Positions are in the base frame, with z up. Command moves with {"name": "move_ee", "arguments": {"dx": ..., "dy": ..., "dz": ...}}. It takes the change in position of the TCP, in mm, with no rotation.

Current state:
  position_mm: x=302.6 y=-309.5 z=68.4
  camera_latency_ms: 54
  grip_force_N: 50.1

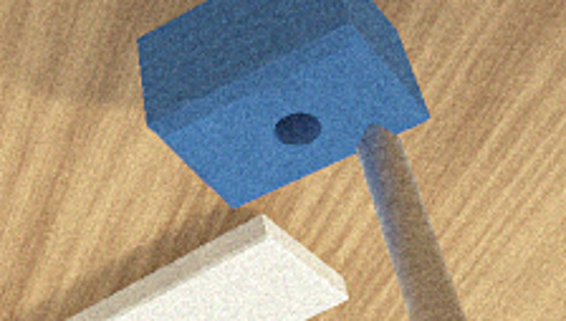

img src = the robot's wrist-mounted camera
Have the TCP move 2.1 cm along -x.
{"name": "move_ee", "arguments": {"dx": -21.0, "dy": 0.0, "dz": 0.0}}
